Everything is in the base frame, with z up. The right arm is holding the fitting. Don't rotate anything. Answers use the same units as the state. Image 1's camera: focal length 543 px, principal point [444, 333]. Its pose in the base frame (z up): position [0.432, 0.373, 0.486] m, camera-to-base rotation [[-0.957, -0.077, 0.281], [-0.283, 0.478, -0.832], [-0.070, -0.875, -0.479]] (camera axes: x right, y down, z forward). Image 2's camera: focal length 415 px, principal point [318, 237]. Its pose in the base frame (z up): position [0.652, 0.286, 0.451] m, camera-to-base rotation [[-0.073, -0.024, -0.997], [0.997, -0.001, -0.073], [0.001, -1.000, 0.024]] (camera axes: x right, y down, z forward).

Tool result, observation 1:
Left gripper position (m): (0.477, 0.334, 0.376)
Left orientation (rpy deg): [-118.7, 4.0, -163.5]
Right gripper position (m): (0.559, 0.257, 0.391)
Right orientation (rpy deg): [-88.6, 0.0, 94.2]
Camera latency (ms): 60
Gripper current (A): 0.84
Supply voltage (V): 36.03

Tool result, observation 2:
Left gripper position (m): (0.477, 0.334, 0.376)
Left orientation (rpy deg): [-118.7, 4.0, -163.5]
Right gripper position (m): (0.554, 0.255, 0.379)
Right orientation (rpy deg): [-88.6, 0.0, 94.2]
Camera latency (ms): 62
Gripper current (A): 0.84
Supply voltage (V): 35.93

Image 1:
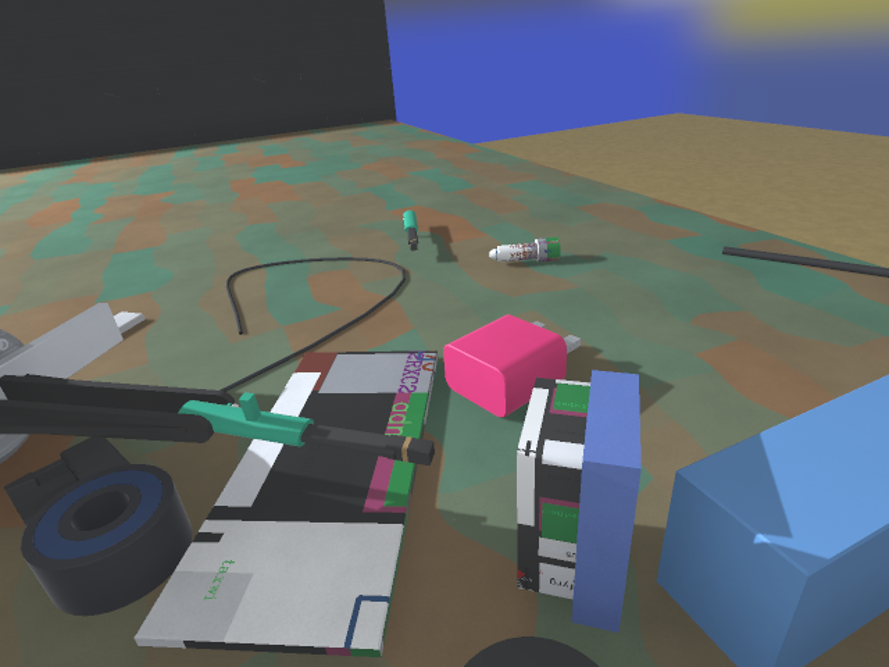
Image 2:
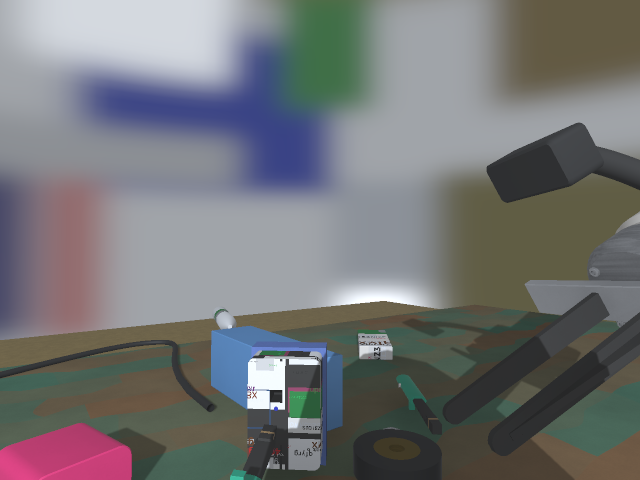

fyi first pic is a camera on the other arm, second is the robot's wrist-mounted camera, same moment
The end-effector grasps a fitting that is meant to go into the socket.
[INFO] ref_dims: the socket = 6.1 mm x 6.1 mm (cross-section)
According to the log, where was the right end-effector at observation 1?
(0.559, 0.257, 0.391)
